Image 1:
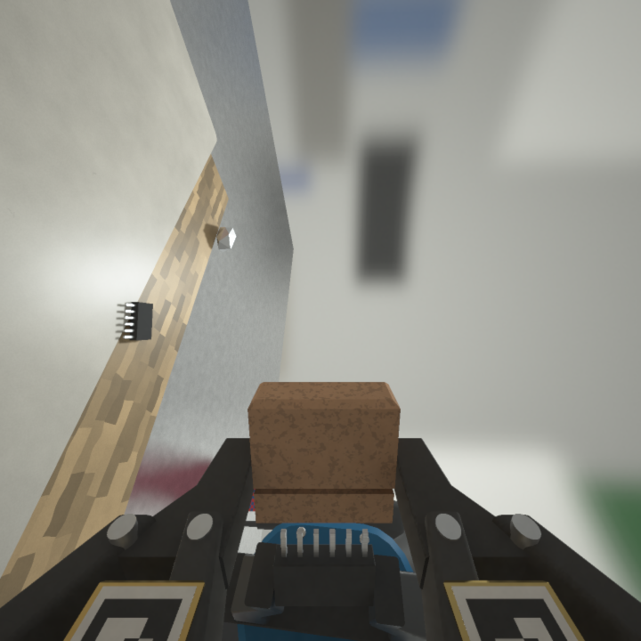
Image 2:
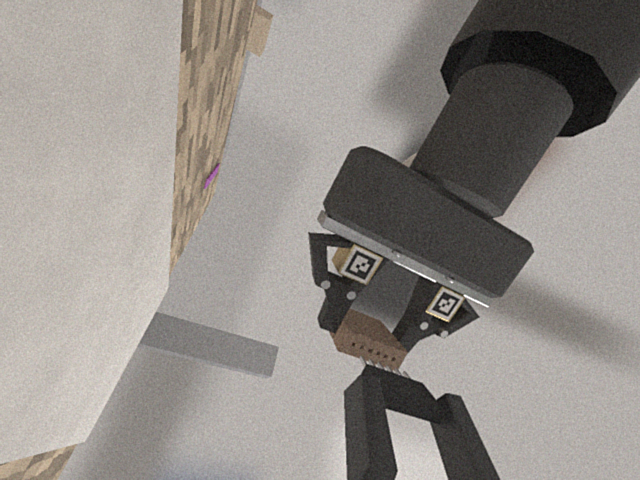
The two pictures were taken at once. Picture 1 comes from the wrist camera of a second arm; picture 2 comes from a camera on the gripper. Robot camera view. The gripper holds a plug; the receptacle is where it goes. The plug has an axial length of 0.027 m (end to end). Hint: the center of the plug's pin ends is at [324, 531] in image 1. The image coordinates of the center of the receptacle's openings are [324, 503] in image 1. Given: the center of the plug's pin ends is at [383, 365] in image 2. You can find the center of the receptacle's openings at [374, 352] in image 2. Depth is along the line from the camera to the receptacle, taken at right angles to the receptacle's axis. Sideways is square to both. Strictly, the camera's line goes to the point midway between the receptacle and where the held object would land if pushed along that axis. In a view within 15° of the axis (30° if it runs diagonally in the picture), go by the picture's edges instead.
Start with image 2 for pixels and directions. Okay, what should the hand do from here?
It's lined up and straight, so slide it straight in.
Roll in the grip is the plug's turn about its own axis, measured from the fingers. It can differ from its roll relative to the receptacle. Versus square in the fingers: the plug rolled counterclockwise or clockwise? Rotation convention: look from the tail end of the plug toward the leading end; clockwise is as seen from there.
Clockwise
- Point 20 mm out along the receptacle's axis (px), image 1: [324, 554]
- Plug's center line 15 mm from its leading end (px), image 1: [324, 567]
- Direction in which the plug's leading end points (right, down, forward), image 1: [0.00, -0.97, -0.22]
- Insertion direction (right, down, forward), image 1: [0.00, -0.98, -0.22]
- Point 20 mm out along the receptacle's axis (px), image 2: [391, 378]
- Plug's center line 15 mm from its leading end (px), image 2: [398, 387]
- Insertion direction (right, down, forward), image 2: [-0.20, -0.20, 0.96]
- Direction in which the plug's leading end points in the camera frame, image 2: [-0.20, -0.20, 0.96]
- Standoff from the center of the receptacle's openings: 10.6 mm
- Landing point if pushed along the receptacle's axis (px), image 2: [374, 352]
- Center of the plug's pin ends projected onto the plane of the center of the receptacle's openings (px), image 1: [324, 503]
